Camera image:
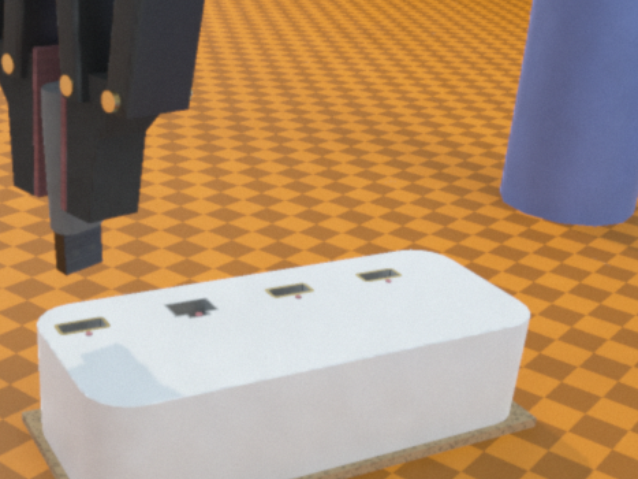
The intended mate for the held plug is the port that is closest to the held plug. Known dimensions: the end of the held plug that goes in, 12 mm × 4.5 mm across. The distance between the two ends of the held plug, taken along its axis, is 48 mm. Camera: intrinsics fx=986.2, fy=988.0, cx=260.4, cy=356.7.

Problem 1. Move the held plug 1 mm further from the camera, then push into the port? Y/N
No. Tilt the held plug's tail end 5 degrees further from the camera, pivoting on its leading end. Roll it 18 degrees clockwise, as seen from its tail end. Then make that move, and slide it straight in.
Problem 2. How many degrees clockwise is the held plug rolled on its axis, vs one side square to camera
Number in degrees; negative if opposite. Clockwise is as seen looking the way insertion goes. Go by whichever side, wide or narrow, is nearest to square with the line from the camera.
-35
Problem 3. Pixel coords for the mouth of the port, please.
(82, 325)
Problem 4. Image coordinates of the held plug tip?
(79, 266)
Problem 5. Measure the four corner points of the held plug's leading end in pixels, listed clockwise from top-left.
(55, 270), (93, 256), (103, 262), (66, 276)
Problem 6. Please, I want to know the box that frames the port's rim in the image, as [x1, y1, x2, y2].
[57, 318, 107, 333]
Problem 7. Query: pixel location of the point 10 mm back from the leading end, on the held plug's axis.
(77, 231)
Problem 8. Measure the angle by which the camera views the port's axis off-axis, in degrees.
63 degrees
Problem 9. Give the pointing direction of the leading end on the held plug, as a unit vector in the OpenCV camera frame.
[-0.05, 0.83, 0.56]
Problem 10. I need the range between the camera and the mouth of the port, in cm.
27.3 cm
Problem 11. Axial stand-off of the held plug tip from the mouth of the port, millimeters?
18 mm
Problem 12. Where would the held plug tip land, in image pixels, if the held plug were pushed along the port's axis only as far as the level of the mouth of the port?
(81, 327)
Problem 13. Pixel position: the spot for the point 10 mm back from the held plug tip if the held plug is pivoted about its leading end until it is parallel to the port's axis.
(78, 230)
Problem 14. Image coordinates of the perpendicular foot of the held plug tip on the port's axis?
(80, 265)
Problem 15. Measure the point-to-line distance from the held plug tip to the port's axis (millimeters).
1 mm
